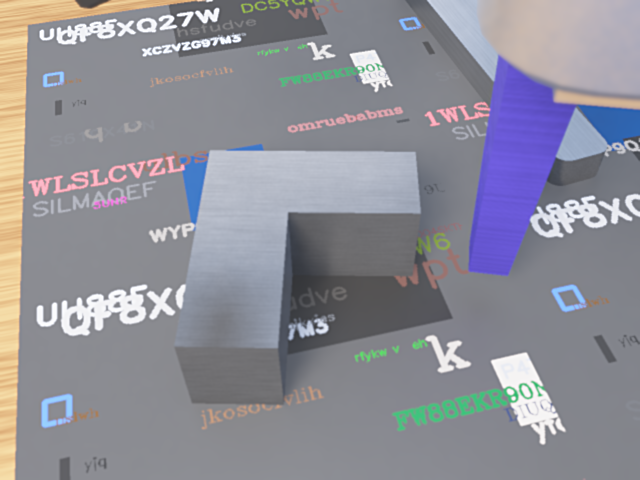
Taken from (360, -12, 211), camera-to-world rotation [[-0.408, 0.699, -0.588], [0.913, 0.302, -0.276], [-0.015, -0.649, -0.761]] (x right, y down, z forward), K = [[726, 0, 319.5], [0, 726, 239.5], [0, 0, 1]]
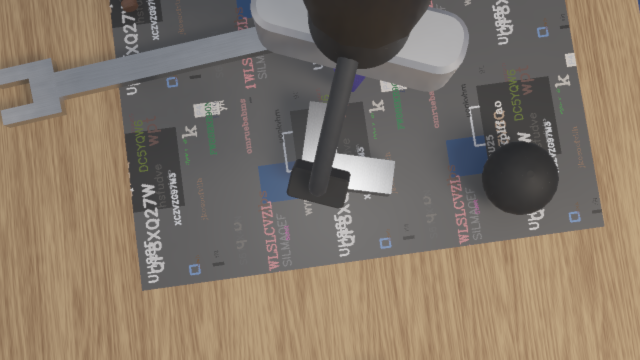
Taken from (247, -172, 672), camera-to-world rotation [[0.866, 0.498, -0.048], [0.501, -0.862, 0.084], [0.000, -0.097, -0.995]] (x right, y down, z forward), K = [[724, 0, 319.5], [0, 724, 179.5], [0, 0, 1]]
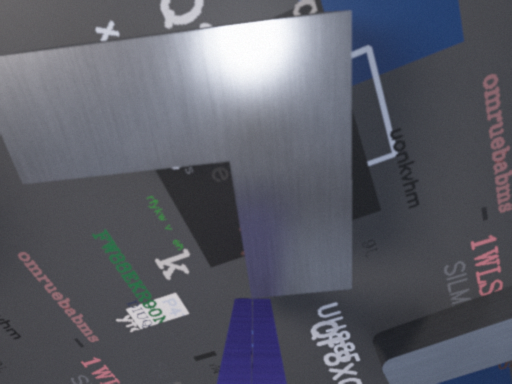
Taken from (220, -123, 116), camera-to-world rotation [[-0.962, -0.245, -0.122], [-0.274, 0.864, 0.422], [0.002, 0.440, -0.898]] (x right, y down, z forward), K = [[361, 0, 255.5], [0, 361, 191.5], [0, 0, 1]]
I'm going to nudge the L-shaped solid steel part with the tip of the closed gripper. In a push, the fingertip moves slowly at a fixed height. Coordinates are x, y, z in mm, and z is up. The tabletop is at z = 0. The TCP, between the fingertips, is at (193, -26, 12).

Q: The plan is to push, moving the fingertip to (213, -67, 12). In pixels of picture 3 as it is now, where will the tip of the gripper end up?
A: (229, 204)

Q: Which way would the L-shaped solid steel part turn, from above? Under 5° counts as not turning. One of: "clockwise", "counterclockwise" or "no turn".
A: no turn
